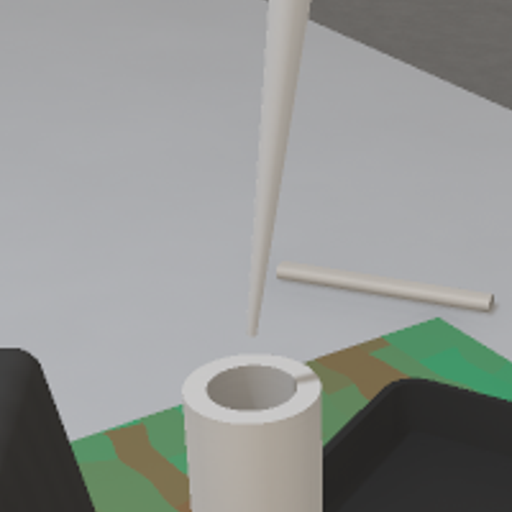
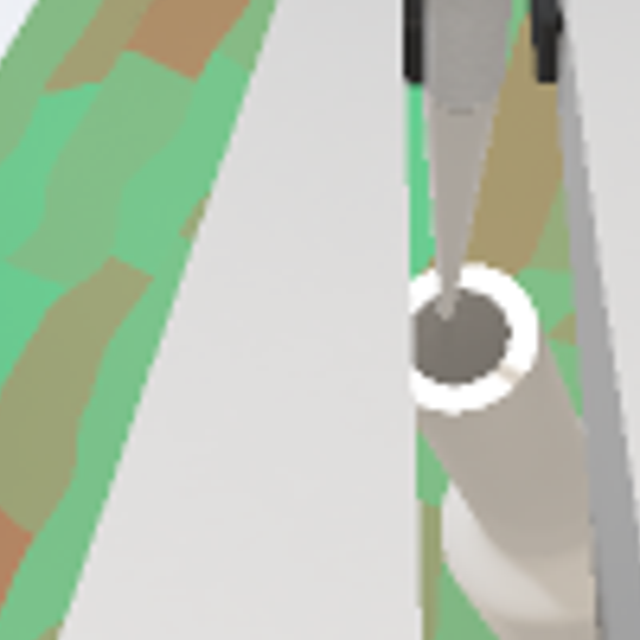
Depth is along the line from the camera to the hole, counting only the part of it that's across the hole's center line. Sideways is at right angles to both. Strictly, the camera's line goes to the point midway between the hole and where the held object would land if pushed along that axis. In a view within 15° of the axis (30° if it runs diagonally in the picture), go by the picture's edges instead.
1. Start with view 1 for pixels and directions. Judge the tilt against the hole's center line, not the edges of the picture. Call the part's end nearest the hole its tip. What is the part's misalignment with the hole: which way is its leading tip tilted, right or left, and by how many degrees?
Left, 9 degrees

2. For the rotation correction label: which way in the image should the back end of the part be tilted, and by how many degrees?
Left, 9°

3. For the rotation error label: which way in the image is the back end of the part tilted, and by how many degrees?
Right, 9°

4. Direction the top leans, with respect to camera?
Away from the camera.
